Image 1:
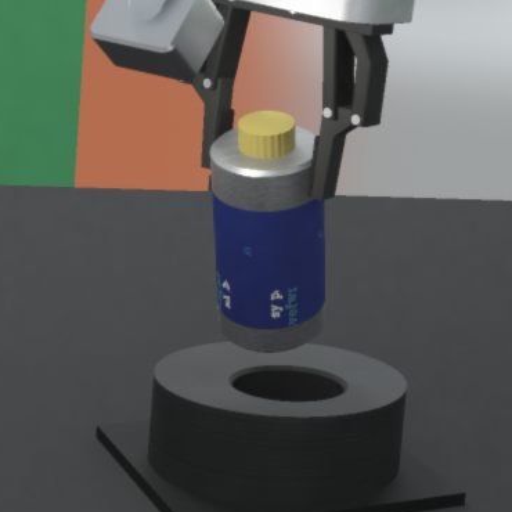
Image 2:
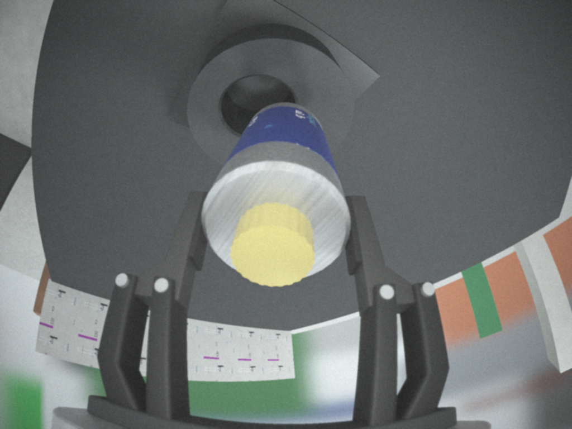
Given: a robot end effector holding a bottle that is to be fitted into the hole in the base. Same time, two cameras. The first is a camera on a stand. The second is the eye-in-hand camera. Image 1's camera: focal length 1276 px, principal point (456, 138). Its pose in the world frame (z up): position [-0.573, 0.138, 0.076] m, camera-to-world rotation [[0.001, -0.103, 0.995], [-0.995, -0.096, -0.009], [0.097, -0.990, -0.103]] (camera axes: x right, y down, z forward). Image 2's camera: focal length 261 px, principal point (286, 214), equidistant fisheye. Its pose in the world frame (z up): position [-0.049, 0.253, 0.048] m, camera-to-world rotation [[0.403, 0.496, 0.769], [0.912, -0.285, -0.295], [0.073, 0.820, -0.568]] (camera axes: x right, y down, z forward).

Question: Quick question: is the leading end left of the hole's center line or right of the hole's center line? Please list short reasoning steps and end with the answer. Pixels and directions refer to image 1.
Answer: Leading end at (272, 323), hole at (288, 382)
Gap along the axis ≈ 25.0 mm
Pushed straight in, it lands at (268, 371)
Its miss has a component of 21.0 px left
Scale that way ≈ 2.01 px/mm
Offset = 21.0 / 2.01 = 10.4 mm
Answer: Left
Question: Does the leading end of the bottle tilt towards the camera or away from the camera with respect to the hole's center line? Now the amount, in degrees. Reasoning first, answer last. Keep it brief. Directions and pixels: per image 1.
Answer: If it were straight, the bottle would be seen about 75° from end-on
It's seen about 55° from end-on
Its back end leans 75 - 55 = 20° towards the camera, so its leading end points away from the camera
Answer: 20 degrees away
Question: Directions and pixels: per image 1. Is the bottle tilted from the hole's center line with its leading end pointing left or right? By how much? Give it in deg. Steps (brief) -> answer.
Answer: Leading end at (272, 323)
50 mm back along its center line: (270, 238)
If it were straight, that would be at (280, 225)
The difference has a component of 9.2 px left
At about 2.04 px/mm, that's 9.2 / 2.04 = 4.5 mm
Its back end leans asin(4.5 / 50) = 5° that way, so its leading end points right
Answer: 5 degrees right
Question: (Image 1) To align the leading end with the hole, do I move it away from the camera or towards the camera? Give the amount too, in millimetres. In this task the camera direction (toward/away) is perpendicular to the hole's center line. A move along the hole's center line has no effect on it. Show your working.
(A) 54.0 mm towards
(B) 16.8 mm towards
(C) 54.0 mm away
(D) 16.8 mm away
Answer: Image 1: leading end at (272, 323), hole at (288, 382)
Image 2: leading end at (284, 139), hole at (258, 110)
Let g be the gap along the axis, d the offset away from image 1's camera, and s the offset to the right in image 1
s ≈ -10.4 mm
In image 1 it looks 28.8 mm out along the axis: 0.95 g + 0.3 d = 28.8
In image 2 it looks 18.1 mm across the axis (right is positive): 0.57 d - 0.82 s = 18.1
Solving: g = 25.0 mm, d = 16.8 mm
Answer: B
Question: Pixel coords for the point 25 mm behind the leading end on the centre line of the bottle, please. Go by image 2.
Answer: (283, 153)
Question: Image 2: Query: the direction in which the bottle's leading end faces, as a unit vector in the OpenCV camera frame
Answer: [0.03, -0.57, 0.82]
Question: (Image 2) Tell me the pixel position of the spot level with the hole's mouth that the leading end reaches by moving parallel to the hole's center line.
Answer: (282, 119)
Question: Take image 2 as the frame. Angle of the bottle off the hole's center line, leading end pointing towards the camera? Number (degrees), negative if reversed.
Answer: -21
